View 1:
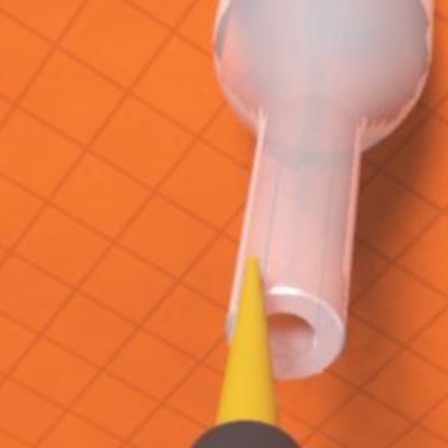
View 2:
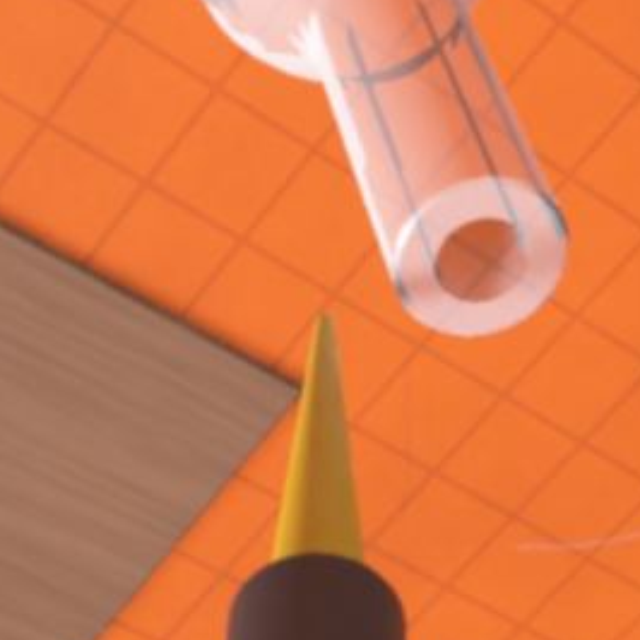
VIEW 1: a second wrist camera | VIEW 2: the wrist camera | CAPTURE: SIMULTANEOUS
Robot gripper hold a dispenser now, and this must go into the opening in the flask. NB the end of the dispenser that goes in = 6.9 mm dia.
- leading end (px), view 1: (253, 261)
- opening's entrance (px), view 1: (284, 337)
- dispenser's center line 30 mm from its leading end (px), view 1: (248, 409)
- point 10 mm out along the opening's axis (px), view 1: (277, 395)
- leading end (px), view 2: (325, 321)
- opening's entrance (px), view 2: (482, 260)
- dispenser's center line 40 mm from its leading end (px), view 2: (316, 624)
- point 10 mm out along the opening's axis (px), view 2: (511, 332)
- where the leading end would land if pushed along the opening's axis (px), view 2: (320, 306)
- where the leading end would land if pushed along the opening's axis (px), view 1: (254, 249)
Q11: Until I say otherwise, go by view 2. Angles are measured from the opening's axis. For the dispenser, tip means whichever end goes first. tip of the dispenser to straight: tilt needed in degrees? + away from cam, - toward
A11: -8°
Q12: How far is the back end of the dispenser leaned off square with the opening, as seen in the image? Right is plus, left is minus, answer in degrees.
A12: -8°
